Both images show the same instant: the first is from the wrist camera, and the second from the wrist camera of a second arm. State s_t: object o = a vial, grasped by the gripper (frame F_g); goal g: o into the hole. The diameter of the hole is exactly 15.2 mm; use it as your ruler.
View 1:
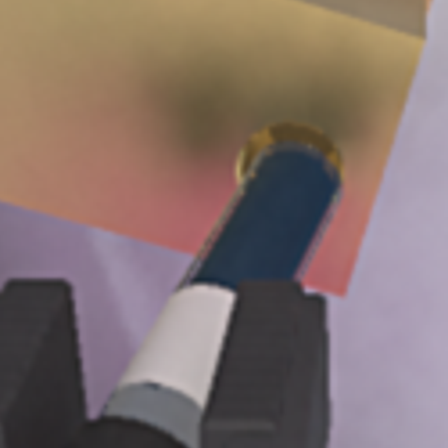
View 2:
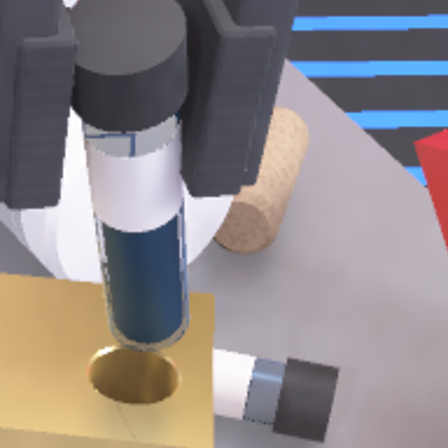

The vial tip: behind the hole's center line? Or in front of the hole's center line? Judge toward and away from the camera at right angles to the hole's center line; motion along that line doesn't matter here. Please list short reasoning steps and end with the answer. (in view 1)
View 1: tip at (299, 177), hole at (290, 173)
View 2: tip at (148, 320), hole at (133, 373)
Let g be the gap along the axis, d the offset away from view 1's camera, and s the offset to the right in view 1
s ≈ 1.4 mm
In view 1 it looks 0.2 mm out along the axis: 0.34 g + 0.94 d - 0.01 s = 0.2
In view 2 it looks 9.0 mm out along the axis: 0.78 g - 0.62 d + 0.01 s = 9.0
Solving: g = 9.1 mm, d = -3.1 mm
Answer: In front
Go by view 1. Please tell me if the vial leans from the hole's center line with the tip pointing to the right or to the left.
Right
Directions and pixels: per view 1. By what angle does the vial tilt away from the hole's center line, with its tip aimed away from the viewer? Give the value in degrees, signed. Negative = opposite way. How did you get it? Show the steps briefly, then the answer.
If it were straight, the vial would be seen about 20° from end-on
It's seen about 40° from end-on
Its rear end leans 40 - 20 = 20° away from the viewer, so its tip points toward the viewer
Answer: -20
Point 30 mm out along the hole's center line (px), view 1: (265, 250)
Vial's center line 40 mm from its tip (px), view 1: (192, 372)
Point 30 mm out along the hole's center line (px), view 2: (152, 223)
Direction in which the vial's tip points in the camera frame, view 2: [0.17, 0.54, 0.83]
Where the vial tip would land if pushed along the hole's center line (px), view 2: (143, 363)
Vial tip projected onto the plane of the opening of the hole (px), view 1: (305, 157)
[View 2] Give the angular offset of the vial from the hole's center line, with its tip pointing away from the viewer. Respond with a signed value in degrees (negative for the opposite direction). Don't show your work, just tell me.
20
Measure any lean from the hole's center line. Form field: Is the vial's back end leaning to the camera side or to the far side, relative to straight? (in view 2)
The back end leans 20° to the camera side.
